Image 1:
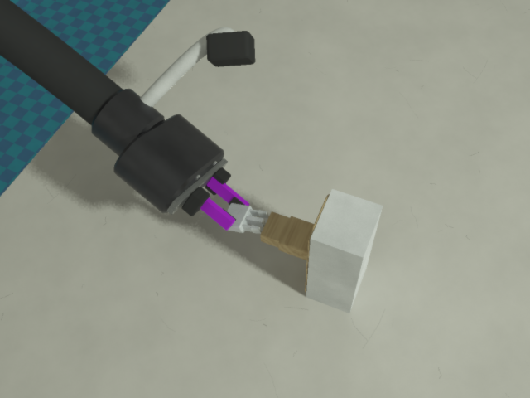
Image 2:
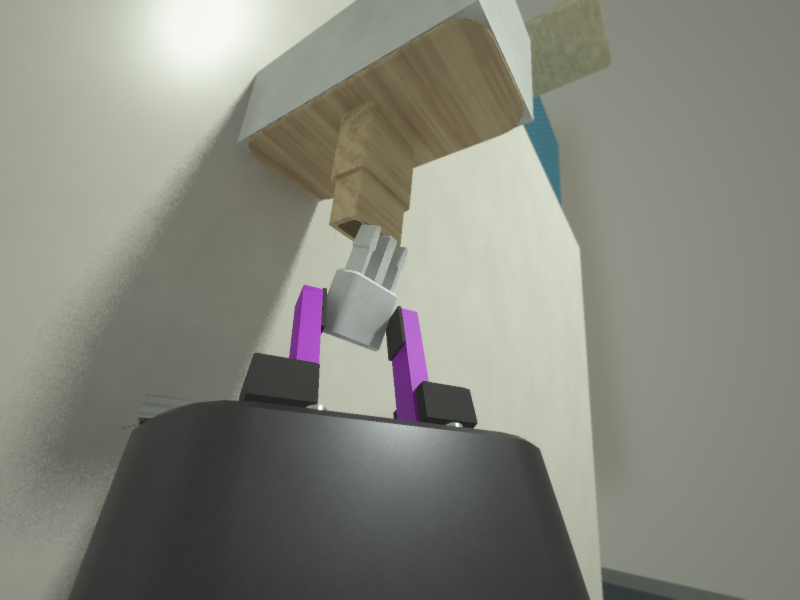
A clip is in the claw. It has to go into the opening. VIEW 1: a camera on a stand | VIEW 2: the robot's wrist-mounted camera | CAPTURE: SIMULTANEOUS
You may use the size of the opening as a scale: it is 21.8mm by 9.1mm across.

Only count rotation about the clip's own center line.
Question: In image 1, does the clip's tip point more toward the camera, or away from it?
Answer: Toward
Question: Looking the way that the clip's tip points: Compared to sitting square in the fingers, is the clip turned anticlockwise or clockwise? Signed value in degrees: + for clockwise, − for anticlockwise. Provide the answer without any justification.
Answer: 30
